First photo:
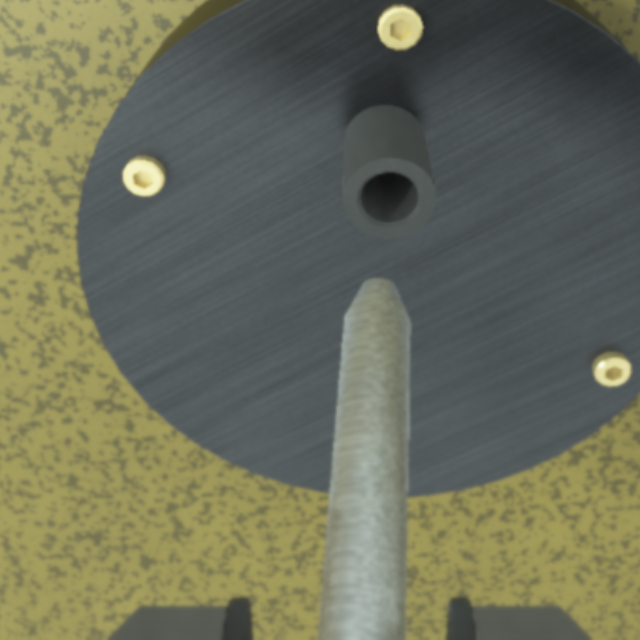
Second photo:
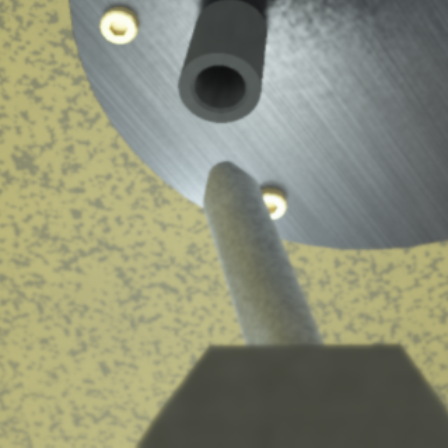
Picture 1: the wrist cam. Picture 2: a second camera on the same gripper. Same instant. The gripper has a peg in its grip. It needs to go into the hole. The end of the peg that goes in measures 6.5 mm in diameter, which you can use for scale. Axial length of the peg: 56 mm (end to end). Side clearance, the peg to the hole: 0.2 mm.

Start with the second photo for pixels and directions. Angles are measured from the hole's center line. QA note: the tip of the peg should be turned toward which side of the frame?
Right
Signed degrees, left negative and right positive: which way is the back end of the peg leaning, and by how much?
+20.7°
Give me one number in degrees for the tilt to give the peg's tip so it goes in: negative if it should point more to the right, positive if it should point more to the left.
-20.7°
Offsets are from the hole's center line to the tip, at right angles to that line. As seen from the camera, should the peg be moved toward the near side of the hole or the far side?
near
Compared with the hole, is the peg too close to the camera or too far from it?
Too far
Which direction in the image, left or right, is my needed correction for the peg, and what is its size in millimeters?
Left, 2.2 mm
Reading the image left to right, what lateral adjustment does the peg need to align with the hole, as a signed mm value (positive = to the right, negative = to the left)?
-2.2 mm
